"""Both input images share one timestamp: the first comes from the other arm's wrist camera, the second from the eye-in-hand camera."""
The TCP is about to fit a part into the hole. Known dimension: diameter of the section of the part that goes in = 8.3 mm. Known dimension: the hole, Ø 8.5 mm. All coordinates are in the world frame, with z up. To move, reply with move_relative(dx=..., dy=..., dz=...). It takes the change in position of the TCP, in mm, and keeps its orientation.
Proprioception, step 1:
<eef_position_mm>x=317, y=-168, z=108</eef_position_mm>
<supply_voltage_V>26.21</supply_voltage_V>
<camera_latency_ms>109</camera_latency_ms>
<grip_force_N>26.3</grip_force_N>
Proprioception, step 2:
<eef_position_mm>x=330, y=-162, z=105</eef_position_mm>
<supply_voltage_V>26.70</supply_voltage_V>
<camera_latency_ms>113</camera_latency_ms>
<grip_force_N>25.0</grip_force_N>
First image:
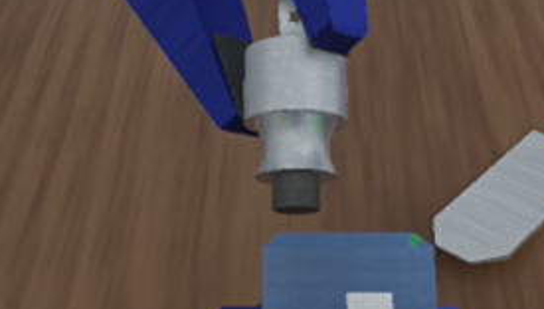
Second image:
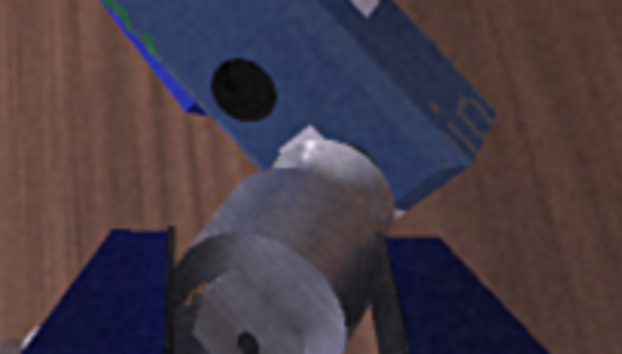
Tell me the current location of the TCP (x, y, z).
x=330, y=-162, z=105
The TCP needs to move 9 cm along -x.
move_relative(dx=-90, dy=0, dz=0)
